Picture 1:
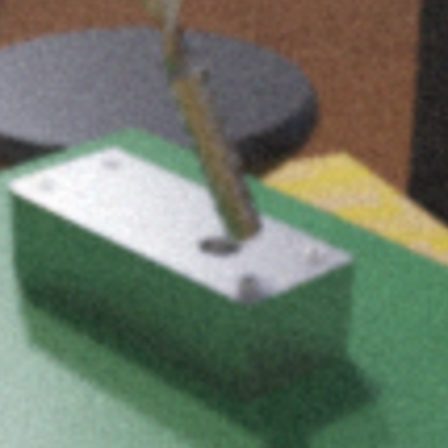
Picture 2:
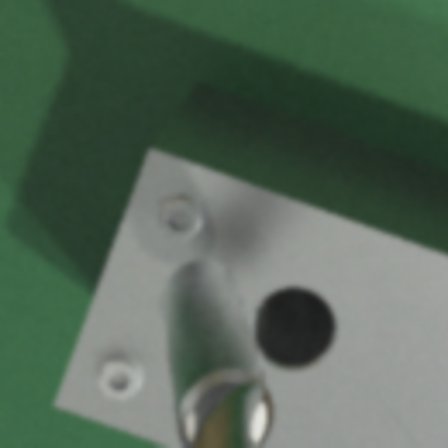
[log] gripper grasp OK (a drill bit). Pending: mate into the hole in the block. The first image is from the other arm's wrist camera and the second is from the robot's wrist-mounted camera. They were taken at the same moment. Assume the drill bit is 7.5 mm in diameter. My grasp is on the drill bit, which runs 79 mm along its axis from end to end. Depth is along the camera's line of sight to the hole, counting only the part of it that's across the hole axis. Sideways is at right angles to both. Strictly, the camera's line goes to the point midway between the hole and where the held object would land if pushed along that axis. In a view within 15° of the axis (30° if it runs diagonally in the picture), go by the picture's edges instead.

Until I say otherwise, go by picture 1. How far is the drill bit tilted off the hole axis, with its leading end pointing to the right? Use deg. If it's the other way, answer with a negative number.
18
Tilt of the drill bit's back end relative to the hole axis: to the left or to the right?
left
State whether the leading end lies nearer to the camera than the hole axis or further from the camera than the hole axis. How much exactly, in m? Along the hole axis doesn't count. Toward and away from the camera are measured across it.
0.0093 m nearer
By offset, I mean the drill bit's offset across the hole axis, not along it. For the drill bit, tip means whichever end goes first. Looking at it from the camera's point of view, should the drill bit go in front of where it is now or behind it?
behind
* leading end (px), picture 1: (245, 236)
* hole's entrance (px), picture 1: (219, 246)
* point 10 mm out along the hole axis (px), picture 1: (220, 199)
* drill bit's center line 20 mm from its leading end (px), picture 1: (212, 142)
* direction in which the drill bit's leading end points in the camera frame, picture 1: [0.36, 0.76, 0.55]
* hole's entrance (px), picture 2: (293, 328)
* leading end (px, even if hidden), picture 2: (199, 296)
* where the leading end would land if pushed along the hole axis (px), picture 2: (214, 267)
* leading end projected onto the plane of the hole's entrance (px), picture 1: (244, 269)
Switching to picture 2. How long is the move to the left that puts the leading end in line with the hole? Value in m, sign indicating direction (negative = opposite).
-0.0100
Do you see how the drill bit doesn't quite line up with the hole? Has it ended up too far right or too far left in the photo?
It's ended up too far left.
